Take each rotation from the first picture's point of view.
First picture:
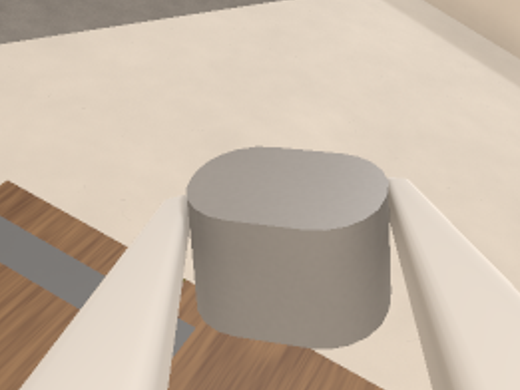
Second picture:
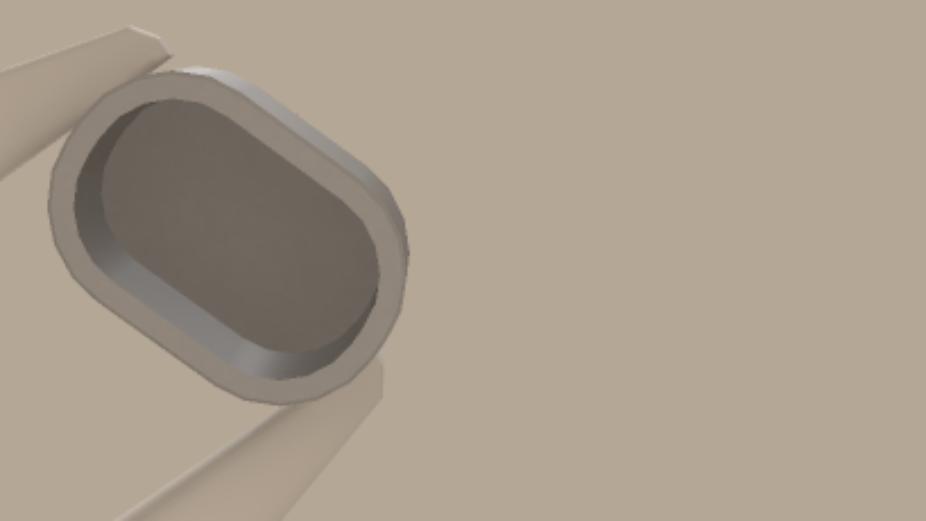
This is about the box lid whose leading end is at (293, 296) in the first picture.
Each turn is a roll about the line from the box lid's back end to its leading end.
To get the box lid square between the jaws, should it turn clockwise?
no
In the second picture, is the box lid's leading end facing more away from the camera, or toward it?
toward
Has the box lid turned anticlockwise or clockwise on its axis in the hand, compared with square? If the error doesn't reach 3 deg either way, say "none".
clockwise
